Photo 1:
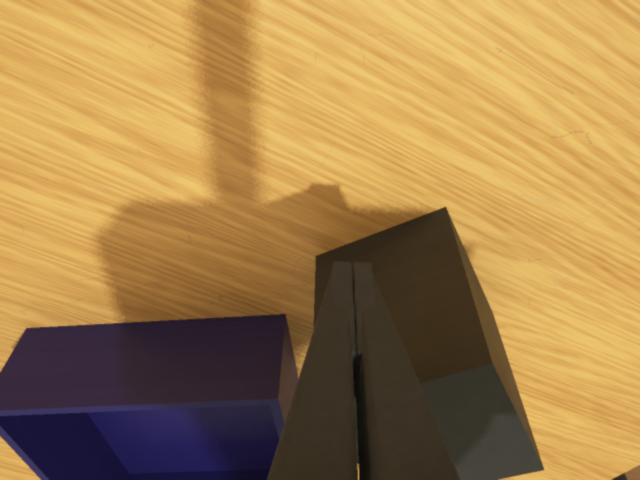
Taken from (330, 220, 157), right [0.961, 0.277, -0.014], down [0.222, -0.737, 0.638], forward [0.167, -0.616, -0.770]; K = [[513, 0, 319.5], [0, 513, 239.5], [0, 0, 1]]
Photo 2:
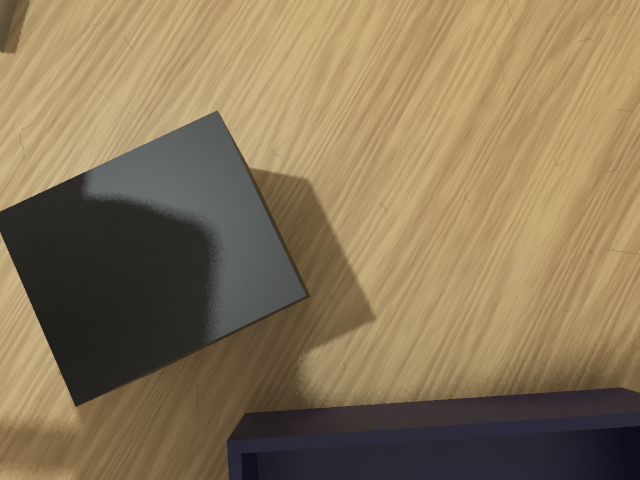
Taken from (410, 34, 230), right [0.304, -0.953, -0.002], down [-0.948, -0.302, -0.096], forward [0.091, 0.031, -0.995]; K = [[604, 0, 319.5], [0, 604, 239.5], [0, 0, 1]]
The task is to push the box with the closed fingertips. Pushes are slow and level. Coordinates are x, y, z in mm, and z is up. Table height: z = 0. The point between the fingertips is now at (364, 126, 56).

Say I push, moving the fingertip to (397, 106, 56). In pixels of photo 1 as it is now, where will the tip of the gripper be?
(429, 350)

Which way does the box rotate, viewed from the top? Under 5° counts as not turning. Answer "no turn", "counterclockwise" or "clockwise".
clockwise

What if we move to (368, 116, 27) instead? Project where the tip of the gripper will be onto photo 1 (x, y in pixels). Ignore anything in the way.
(349, 245)

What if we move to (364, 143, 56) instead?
(370, 239)

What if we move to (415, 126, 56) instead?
(515, 320)

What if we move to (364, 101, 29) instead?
(324, 278)

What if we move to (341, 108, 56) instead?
(253, 311)
